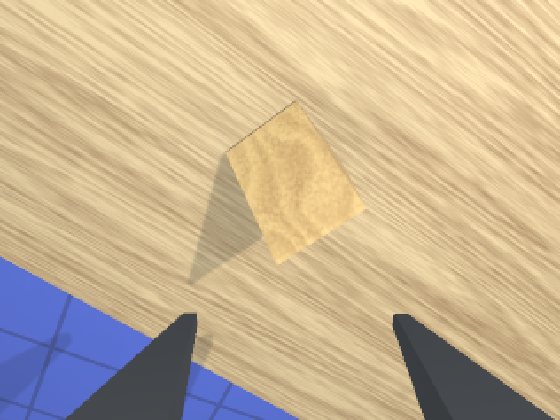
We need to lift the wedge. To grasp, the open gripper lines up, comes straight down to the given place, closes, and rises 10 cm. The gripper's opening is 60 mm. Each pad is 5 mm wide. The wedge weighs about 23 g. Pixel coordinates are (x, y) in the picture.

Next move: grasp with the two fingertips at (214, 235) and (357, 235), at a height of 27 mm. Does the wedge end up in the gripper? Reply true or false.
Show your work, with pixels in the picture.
Way in: clear.
The fingers overlap it by 21 mm from their tips.
They meet a corner or a slope.
That's too steep for friction to hold.
Answer: false
